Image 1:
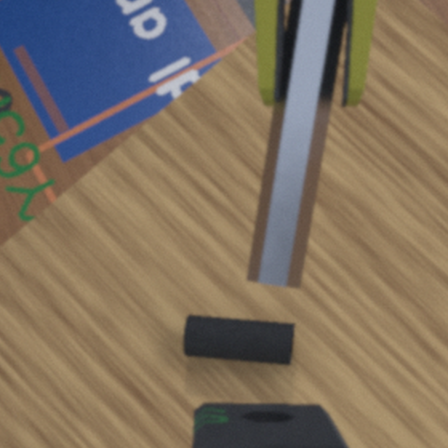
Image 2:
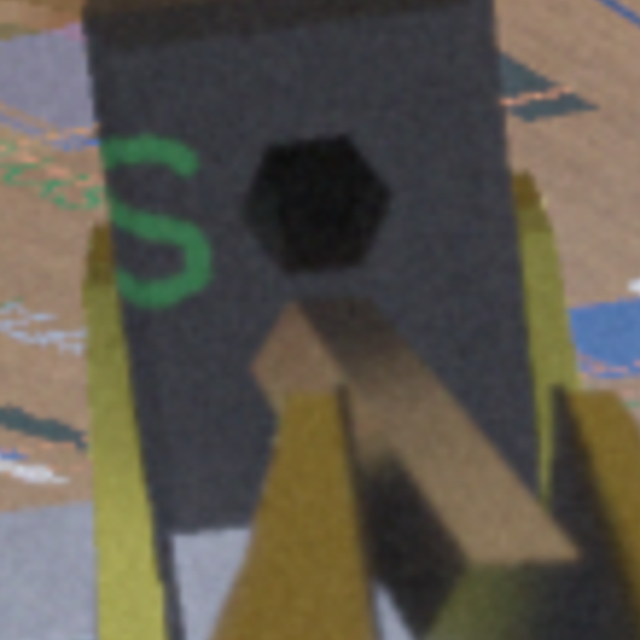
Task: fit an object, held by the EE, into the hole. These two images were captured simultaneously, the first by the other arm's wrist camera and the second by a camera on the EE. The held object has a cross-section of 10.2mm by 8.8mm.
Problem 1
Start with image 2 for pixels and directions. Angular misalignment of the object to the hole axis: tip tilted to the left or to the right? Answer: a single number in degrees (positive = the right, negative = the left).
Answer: -7

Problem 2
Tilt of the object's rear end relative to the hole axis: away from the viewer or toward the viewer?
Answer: Toward

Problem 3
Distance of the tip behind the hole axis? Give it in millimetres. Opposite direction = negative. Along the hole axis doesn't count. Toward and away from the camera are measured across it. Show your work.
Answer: Image 2: tip at (330, 365), hole at (315, 206)
Image 1: tip at (273, 284), hole at (267, 416)
Let g be the gap along the axis, d the offset away from image 2's camera, and s the offset to the right in image 2
s ≈ -0.3 mm
In image 2 it looks 10.2 mm out along the axis: 0.25 g + 0.97 d = 10.2
In image 1 it looks 24.5 mm out along the axis: 0.98 g - 0.22 d + 0.02 s = 24.5
Solving: g = 25.9 mm, d = 3.8 mm
So: 3.8

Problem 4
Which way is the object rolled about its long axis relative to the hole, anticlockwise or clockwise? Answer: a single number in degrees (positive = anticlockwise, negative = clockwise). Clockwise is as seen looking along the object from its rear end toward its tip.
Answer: -7
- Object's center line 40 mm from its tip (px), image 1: (311, 50)
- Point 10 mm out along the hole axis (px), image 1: (269, 366)
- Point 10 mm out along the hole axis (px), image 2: (320, 243)
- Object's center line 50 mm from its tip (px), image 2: (490, 599)
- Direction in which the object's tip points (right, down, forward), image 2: [-0.10, -0.28, 0.96]
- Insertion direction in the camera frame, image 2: [0.03, -0.34, 0.94]
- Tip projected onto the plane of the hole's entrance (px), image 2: (317, 256)
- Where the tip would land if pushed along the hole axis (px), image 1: (267, 421)

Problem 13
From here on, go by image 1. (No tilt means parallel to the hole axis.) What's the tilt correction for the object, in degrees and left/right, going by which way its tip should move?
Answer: 7° right
